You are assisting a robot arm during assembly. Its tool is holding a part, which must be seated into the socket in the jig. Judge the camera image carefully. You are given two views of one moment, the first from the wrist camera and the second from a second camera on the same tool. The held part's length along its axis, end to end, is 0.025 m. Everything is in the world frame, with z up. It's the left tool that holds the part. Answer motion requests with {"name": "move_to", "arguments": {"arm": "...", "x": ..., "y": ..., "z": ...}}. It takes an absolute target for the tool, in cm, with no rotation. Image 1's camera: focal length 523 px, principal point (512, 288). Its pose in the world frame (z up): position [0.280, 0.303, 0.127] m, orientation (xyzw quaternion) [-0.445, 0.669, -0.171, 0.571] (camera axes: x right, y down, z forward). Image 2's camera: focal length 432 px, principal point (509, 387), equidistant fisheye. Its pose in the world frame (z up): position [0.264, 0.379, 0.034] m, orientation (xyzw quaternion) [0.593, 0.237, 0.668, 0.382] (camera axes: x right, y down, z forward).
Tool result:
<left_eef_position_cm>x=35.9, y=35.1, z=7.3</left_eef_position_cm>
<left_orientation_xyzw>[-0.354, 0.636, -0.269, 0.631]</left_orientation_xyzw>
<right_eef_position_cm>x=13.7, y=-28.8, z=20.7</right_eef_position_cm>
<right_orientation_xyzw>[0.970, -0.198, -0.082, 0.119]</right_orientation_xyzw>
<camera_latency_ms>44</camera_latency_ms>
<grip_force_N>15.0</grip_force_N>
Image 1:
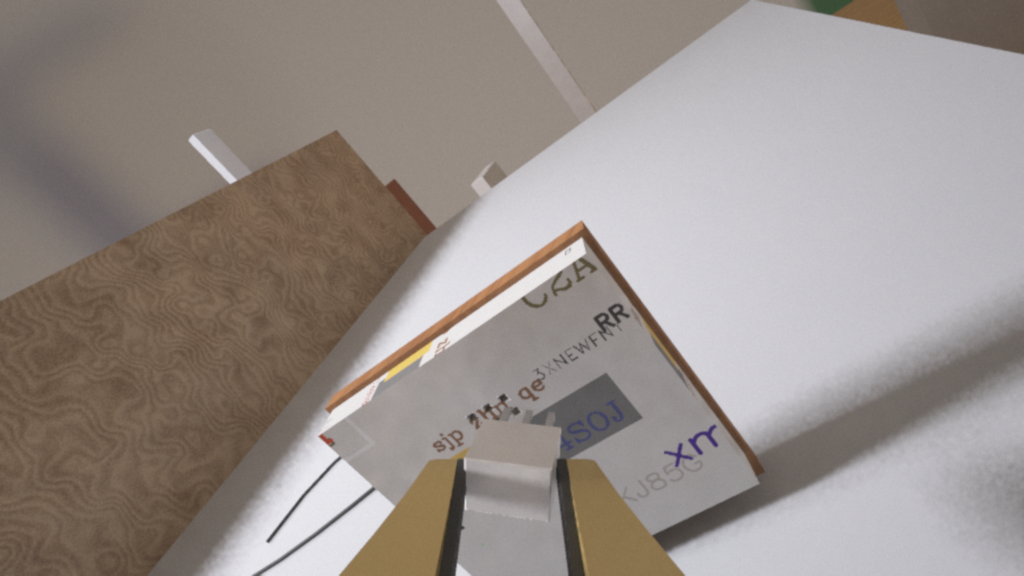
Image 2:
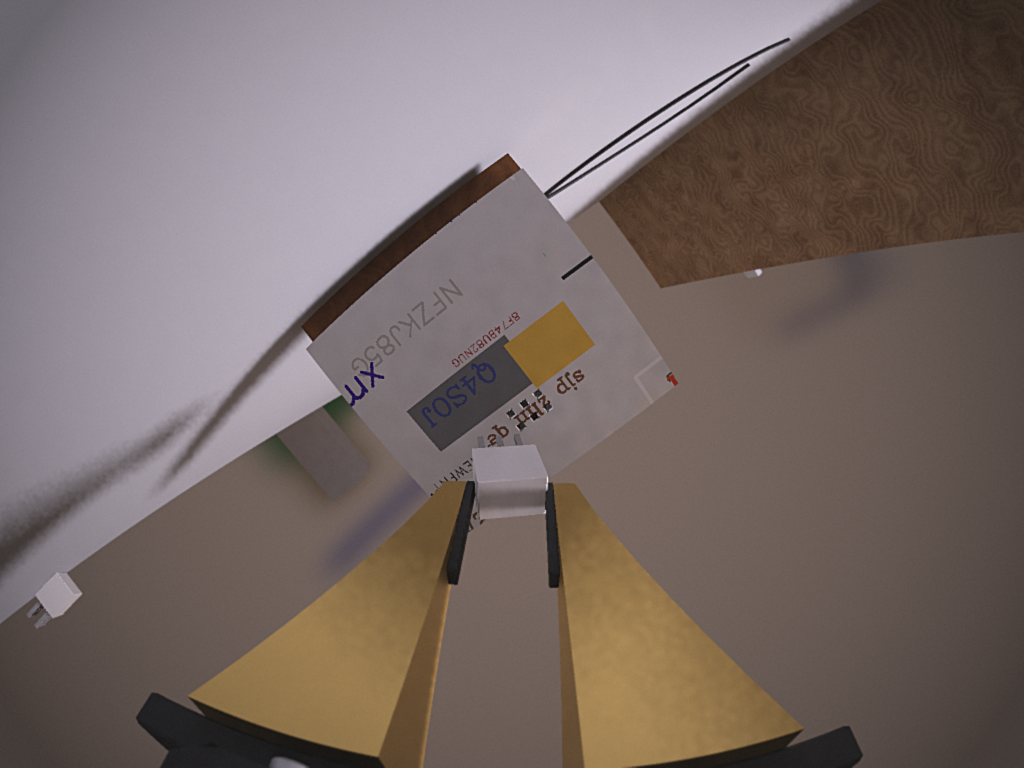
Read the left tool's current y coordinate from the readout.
35.1

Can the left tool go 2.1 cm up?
{"name": "move_to", "arguments": {"arm": "left", "x": 35.9, "y": 35.1, "z": 9.4}}

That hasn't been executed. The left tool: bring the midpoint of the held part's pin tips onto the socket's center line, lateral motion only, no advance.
{"name": "move_to", "arguments": {"arm": "left", "x": 35.9, "y": 36.2, "z": 7.3}}
